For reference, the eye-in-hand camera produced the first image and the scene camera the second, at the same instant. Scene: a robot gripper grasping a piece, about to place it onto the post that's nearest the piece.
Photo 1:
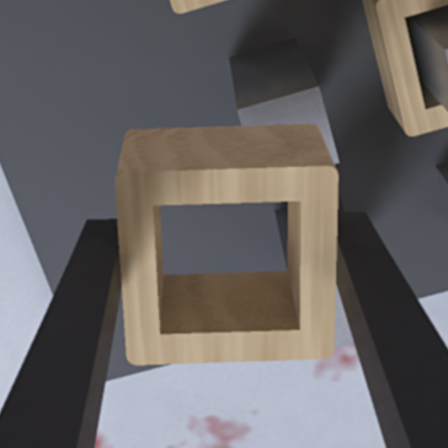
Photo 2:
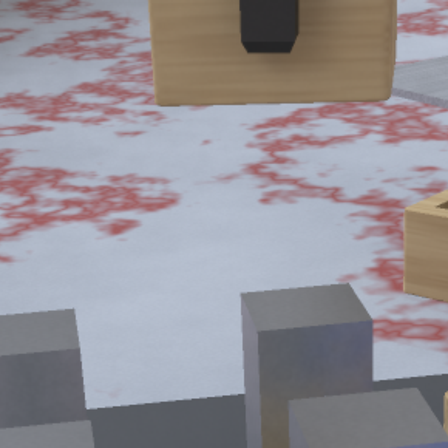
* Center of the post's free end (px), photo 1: [288, 136]
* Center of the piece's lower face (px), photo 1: [224, 215]
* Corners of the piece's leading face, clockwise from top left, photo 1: [123, 128], [320, 122], [317, 297], [134, 302]
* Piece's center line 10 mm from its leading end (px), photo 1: [226, 242]
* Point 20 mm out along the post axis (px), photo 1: [300, 174]
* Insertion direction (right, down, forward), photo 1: [-0.01, -0.35, 0.94]
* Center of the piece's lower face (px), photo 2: [281, 79]
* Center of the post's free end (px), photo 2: [304, 306]
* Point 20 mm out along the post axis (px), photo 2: [301, 162]
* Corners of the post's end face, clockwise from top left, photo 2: [240, 292], [348, 282], [373, 320], [257, 331]
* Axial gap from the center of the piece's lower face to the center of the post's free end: 28 mm
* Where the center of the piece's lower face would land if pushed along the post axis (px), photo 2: [286, 275]
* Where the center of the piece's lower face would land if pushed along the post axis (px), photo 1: [219, 157]
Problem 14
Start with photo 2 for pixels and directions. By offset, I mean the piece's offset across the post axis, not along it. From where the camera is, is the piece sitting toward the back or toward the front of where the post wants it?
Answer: back
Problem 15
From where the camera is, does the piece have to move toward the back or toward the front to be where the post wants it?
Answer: front
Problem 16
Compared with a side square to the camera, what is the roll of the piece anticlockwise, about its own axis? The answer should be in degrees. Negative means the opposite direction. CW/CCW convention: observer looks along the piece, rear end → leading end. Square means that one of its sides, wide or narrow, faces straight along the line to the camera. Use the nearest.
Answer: -5.6
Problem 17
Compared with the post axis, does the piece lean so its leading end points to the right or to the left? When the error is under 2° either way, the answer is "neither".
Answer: neither
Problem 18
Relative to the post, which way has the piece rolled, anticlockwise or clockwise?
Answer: Clockwise
